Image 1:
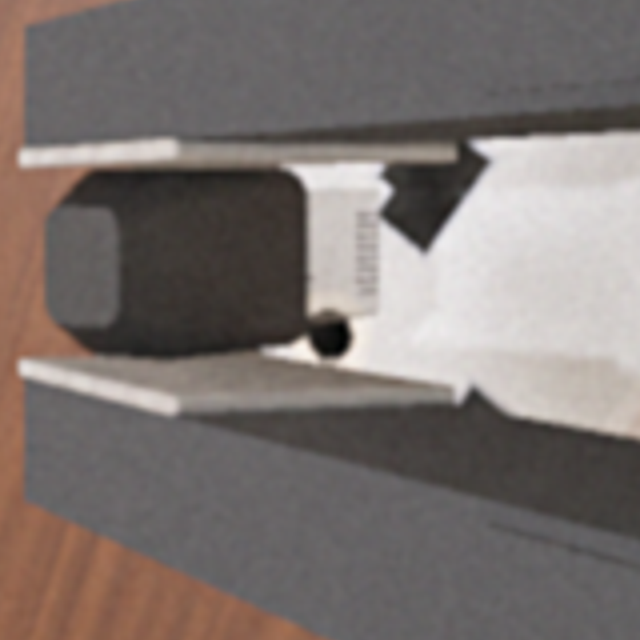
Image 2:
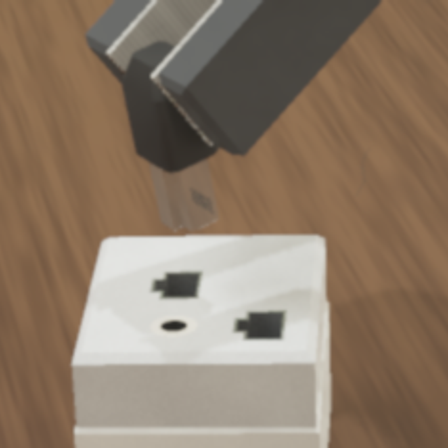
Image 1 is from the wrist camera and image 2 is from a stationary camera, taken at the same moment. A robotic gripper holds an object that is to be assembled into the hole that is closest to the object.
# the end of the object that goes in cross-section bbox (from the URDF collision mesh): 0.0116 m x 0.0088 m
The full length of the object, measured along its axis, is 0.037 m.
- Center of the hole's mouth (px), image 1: (432, 188)
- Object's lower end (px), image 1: (351, 251)
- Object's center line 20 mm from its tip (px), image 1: (217, 258)
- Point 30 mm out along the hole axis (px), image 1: (297, 188)
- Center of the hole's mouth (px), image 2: (181, 285)
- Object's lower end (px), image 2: (190, 216)
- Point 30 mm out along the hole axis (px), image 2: (174, 152)
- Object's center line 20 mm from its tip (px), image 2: (173, 130)
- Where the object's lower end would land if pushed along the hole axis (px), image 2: (194, 295)
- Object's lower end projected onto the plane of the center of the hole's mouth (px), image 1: (428, 246)
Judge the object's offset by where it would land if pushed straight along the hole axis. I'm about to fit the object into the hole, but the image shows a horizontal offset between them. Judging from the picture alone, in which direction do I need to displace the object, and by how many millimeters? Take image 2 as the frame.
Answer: Left, 3 mm.
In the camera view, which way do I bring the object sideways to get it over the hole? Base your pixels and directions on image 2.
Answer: To the left
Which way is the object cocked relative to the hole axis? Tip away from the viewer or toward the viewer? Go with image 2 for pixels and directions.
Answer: Away
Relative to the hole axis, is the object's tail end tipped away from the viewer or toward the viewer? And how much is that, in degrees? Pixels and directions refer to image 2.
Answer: 5° toward
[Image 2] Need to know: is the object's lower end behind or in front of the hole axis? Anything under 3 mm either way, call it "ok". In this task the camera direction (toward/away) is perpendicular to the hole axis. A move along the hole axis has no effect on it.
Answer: In front
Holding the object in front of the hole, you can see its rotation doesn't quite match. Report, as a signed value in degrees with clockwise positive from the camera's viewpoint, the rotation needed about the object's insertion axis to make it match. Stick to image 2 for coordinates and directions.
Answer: +37 degrees
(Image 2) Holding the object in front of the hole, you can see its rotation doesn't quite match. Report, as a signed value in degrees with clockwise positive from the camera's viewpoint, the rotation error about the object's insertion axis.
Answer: -37 degrees
